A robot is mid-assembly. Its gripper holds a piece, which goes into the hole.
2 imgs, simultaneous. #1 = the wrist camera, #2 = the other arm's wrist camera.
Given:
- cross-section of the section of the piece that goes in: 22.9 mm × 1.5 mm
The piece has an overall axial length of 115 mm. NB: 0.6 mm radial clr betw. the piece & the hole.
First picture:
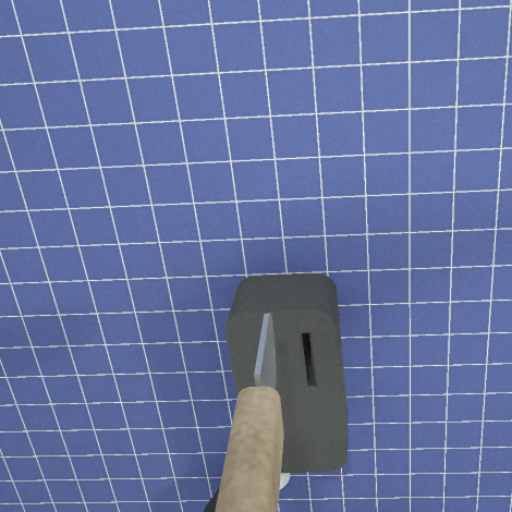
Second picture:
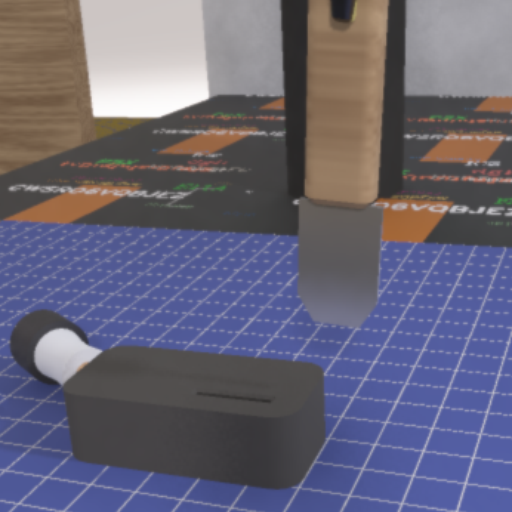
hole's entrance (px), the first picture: (308, 362)
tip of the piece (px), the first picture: (272, 332)
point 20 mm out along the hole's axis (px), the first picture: (305, 402)
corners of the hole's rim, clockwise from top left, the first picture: (301, 334), (309, 334), (315, 387), (307, 388)
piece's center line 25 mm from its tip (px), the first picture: (265, 384)
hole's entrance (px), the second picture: (232, 395)
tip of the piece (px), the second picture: (336, 324)
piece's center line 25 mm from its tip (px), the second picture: (339, 240)
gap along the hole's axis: 22.6 mm
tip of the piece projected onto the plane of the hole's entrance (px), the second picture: (337, 395)
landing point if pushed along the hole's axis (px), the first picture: (279, 290)
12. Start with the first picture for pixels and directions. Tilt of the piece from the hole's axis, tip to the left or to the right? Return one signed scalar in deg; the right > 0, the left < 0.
-1
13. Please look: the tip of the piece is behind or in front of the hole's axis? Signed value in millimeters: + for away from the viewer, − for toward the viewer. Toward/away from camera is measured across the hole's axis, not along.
-28.6
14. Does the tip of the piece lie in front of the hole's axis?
yes
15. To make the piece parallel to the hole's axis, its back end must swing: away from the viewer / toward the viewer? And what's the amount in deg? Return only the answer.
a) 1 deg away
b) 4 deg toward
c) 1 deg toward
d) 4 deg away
d
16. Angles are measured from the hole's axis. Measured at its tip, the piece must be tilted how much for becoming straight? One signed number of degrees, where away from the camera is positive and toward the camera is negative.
-4°
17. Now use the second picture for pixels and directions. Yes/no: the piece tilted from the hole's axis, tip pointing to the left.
yes
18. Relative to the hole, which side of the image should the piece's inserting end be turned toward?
Right
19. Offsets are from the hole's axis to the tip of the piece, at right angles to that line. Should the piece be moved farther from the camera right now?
Yes
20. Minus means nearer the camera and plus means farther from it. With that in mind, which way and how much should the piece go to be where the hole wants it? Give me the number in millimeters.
+3.6 mm
